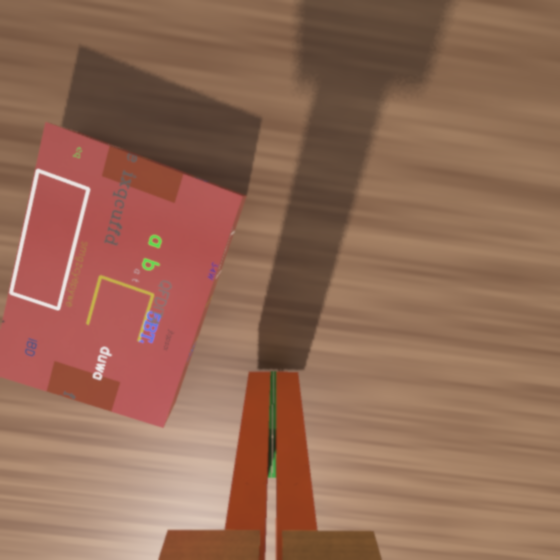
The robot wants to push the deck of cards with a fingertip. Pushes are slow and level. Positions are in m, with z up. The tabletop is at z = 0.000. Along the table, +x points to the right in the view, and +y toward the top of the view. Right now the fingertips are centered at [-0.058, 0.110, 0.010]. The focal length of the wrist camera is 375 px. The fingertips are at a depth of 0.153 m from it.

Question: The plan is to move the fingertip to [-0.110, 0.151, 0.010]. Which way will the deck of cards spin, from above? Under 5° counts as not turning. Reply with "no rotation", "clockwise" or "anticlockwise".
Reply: no rotation
